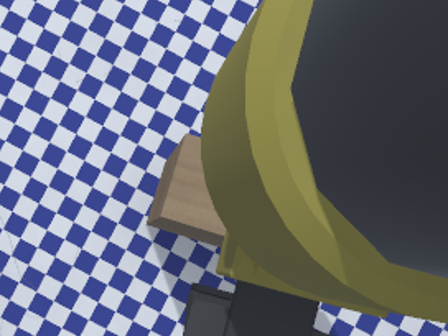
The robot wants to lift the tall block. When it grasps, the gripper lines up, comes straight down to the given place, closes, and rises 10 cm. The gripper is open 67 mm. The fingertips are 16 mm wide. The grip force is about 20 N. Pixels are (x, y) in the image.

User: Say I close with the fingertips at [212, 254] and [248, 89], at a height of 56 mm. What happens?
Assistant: It's held firmly, and lifts cleanly.
